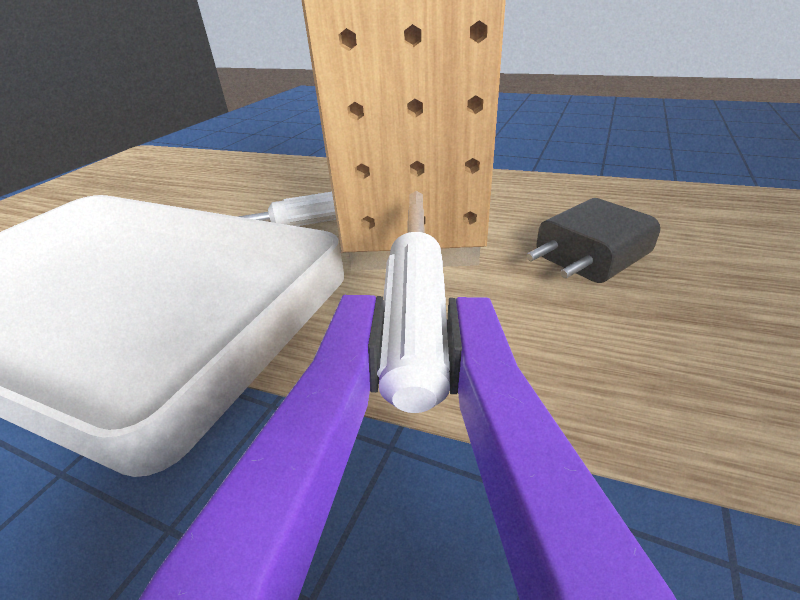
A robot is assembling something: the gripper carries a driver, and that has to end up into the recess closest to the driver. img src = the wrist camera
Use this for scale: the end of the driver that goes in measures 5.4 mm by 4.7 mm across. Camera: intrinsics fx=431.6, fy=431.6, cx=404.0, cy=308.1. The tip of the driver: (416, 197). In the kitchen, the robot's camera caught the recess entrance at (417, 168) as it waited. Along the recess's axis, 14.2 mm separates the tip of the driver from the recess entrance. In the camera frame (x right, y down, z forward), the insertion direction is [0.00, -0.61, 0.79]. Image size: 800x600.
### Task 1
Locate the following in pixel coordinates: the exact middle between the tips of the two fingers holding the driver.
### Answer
(415, 318)

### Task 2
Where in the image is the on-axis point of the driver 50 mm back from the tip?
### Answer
(415, 285)

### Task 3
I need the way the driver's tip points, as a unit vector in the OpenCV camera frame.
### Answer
[0.02, -0.67, 0.74]

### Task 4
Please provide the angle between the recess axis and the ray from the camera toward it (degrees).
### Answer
20 deg

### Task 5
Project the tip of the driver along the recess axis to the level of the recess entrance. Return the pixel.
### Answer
(415, 182)

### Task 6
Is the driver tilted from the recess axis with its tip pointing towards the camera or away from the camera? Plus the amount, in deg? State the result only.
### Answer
Towards, 4 deg

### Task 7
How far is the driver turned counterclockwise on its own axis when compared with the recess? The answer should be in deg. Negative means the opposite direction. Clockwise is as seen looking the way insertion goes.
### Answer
-3

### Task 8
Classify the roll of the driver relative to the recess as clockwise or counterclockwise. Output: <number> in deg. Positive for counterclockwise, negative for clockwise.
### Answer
-3

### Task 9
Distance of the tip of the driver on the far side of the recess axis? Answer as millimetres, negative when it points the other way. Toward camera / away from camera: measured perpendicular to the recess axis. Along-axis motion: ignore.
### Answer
5.1

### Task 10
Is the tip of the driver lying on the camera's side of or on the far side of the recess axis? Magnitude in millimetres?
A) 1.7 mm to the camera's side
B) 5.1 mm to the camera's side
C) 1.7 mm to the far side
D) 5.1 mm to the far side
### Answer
D

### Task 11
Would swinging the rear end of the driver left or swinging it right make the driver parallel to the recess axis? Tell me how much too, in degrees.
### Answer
Right, 2 deg

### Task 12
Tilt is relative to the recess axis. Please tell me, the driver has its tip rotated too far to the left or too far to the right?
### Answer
Too far to the right.

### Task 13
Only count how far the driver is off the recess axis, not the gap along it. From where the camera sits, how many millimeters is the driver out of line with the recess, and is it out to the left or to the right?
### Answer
0.9 mm, to the left

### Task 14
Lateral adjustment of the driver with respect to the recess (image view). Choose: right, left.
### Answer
Right

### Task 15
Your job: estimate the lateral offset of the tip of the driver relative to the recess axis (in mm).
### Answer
5.2 mm
